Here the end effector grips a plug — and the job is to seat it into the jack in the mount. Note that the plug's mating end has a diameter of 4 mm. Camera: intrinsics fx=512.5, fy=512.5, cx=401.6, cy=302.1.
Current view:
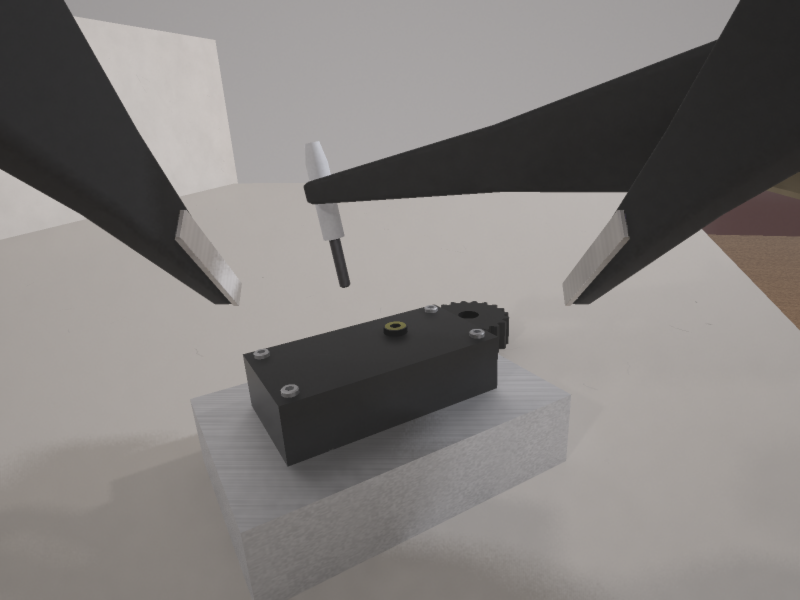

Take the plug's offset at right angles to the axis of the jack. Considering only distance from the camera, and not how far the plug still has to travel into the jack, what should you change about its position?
Move it farther from the camera
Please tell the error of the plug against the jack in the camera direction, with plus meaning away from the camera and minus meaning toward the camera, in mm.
-5.1 mm
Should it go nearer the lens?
No
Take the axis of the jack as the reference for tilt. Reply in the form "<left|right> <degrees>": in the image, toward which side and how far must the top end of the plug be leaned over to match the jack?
right 7.8
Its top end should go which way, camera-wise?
Toward the camera.
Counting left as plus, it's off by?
17.3 mm
